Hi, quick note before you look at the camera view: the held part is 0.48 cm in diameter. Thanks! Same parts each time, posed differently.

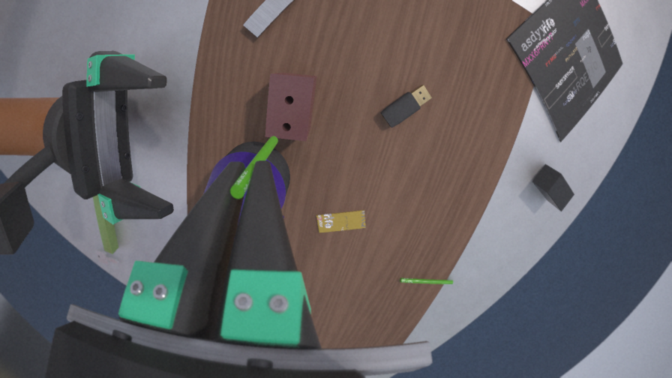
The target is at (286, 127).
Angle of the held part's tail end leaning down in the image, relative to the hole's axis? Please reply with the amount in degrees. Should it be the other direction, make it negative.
0.0
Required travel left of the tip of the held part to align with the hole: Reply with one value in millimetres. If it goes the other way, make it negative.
-3.3
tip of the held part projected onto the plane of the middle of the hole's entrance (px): (281, 129)
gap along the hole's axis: 25.6 mm

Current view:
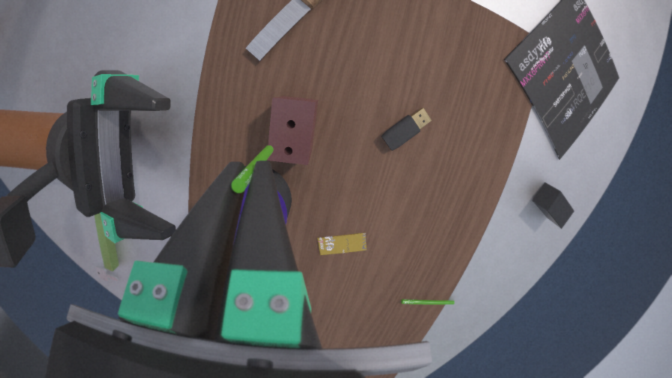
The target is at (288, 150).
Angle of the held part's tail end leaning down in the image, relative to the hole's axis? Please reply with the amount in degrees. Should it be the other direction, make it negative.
-2.1
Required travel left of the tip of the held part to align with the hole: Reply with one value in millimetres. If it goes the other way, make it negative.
-6.9
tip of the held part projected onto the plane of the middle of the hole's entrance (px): (277, 141)
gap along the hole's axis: 24.0 mm

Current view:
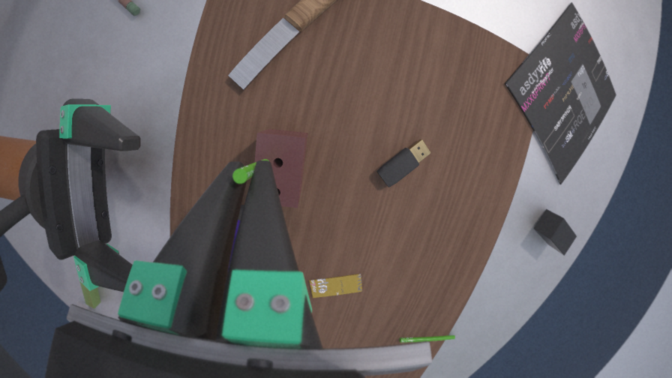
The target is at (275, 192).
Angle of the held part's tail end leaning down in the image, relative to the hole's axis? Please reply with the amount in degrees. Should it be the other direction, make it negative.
-6.6
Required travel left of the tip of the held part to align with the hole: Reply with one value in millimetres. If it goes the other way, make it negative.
-4.8
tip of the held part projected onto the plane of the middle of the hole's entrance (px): (265, 163)
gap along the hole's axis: 0.5 mm

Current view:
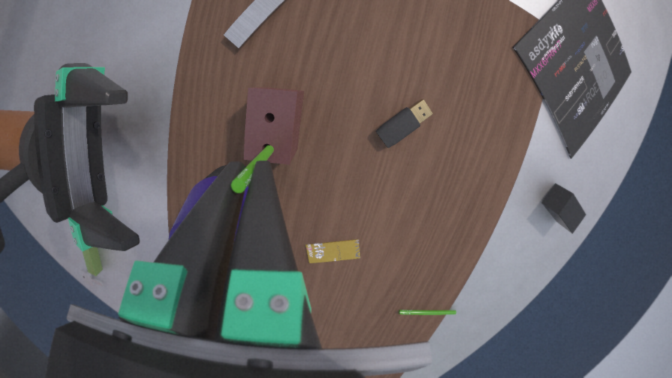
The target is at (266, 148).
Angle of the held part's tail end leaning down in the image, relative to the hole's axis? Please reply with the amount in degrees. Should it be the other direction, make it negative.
-2.6
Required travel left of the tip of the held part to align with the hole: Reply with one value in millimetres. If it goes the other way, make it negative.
1.6
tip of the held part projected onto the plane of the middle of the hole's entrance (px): (269, 149)
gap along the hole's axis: 0.9 mm

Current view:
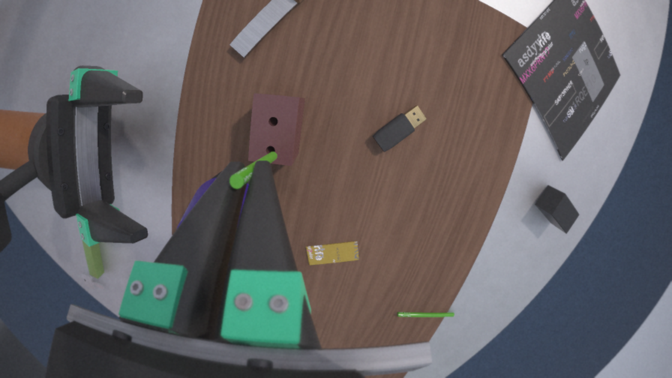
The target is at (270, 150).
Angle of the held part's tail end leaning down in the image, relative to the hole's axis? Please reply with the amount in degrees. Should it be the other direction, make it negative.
-4.2
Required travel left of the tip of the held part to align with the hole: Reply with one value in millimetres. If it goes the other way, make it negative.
3.5
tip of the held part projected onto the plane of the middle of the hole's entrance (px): (276, 152)
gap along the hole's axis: 10.6 mm

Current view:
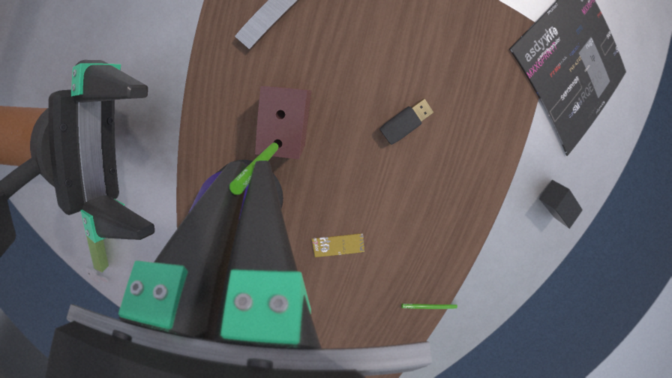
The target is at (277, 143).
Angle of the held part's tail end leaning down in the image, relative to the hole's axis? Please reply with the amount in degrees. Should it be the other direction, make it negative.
-0.3
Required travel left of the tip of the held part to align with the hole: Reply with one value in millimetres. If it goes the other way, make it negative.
0.0
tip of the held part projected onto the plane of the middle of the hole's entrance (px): (277, 143)
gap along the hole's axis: 10.5 mm
